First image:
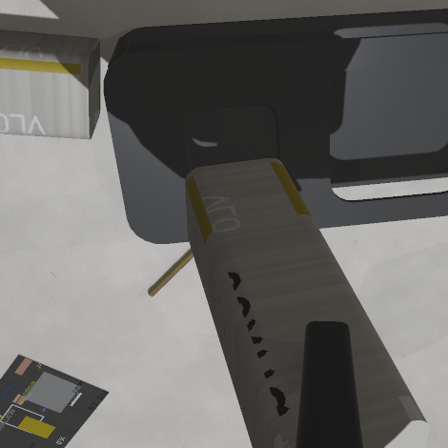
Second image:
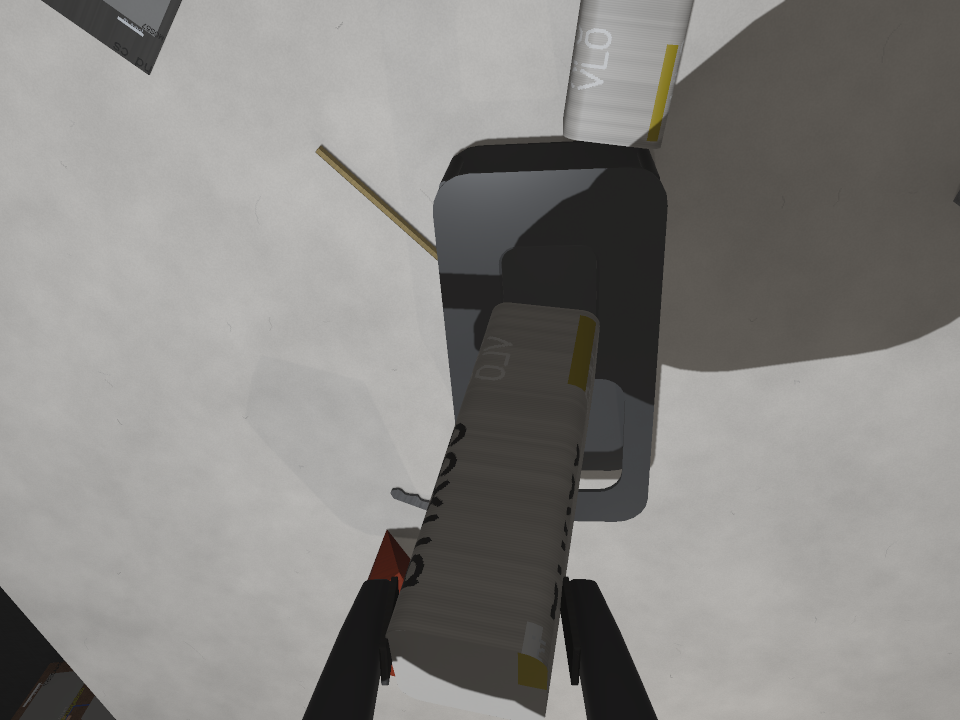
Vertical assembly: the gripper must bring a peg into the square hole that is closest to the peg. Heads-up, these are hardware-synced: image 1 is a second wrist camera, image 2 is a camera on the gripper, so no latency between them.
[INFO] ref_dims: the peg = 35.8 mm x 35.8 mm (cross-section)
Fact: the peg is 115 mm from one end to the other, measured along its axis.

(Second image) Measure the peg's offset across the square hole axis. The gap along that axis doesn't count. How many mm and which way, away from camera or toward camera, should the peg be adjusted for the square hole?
1 mm away from the camera.

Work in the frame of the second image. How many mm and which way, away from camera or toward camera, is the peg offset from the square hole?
1 mm toward the camera.

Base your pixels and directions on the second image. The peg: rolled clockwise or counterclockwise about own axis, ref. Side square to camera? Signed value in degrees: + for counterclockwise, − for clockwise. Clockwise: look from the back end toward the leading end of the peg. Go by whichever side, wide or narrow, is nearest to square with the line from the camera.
8

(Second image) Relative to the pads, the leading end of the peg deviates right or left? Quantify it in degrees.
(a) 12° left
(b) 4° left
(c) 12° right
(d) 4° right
c

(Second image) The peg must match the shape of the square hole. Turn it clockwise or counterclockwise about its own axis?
Counterclockwise

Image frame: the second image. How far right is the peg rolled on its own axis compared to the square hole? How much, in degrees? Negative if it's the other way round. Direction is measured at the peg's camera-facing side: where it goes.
4

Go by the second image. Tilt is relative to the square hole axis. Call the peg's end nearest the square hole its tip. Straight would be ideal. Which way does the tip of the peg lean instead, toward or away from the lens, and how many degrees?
Toward the lens, 11°

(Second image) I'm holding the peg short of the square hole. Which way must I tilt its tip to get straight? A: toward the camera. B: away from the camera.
B
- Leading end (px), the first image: (235, 203)
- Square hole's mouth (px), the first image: (233, 149)
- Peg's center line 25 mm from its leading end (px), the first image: (253, 246)
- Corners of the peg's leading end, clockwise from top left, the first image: (184, 168), (284, 155), (281, 234), (188, 250)
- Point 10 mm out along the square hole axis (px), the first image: (234, 159)
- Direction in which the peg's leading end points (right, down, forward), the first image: [-0.34, -0.55, 0.76]
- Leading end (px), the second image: (544, 347)
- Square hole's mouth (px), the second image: (549, 291)
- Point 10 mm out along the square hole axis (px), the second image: (548, 303)
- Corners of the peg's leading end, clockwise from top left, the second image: (491, 300), (601, 312), (593, 391), (494, 379)
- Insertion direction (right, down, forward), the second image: [0.10, -0.52, 0.85]
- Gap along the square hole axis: 46 mm
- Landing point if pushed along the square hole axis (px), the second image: (546, 289)
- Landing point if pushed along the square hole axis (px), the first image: (231, 151)

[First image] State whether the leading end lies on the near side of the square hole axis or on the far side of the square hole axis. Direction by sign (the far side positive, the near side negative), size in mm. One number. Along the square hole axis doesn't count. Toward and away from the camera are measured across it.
1

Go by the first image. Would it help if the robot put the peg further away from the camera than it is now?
No

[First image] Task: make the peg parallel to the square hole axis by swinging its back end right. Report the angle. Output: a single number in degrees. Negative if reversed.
-11

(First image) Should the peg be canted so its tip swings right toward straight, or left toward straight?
Right
